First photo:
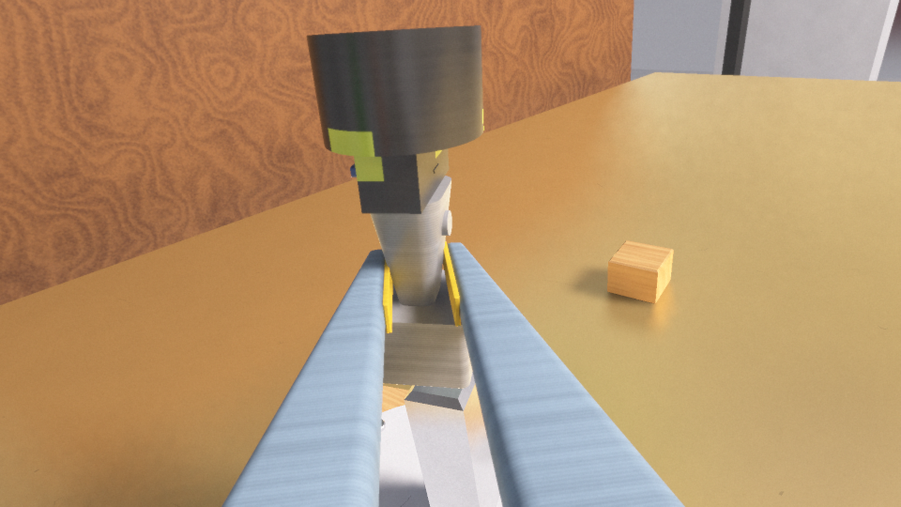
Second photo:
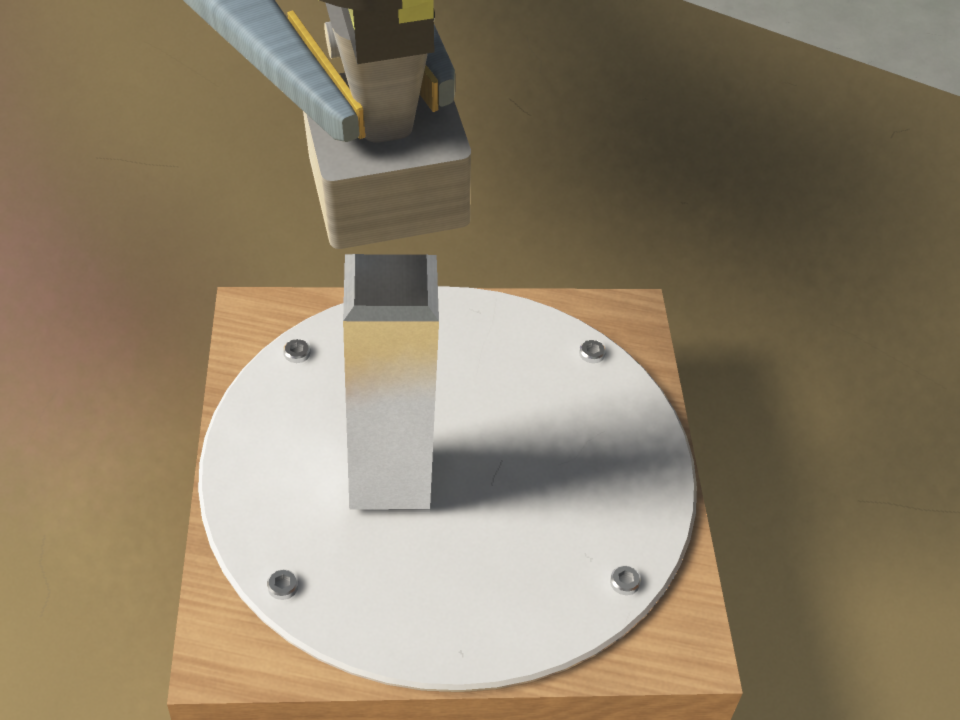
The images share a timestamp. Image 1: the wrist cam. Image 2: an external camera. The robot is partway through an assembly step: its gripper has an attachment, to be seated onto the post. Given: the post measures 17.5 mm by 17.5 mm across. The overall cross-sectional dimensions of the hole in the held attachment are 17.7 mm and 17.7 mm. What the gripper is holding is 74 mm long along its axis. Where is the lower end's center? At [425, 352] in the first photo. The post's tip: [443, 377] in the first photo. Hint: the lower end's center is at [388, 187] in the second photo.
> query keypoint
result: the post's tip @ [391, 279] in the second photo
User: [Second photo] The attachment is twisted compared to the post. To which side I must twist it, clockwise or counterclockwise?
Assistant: Clockwise

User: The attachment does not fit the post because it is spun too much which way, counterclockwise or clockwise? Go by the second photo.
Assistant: counterclockwise

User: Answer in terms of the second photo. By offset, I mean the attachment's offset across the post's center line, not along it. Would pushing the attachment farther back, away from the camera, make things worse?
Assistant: Yes

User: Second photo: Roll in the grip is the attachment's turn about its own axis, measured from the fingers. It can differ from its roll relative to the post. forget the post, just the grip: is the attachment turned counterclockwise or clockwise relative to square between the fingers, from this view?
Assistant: clockwise

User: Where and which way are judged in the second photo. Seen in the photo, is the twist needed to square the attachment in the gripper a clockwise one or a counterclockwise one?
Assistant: It's a counterclockwise twist.

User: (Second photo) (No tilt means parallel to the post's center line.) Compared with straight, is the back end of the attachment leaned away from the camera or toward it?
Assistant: Toward the camera

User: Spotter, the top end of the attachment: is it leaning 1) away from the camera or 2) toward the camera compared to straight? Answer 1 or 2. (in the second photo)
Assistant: 2

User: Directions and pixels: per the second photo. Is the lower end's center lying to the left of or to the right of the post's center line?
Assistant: left
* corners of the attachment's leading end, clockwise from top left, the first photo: [391, 323], [480, 327], [469, 390], [361, 382]
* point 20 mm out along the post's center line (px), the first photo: [432, 320]
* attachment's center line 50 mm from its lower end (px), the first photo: [407, 156]
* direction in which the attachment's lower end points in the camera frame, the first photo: [0.05, 0.91, 0.42]
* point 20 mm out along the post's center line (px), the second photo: [391, 198]
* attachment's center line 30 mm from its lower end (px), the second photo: [379, 58]
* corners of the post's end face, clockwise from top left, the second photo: [355, 254], [426, 254], [428, 306], [354, 305]
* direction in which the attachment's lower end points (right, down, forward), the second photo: [-0.01, 0.59, 0.81]
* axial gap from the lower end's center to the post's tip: 0.016 m
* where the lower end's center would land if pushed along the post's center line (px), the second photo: [388, 250]
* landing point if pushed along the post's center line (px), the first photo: [435, 397]
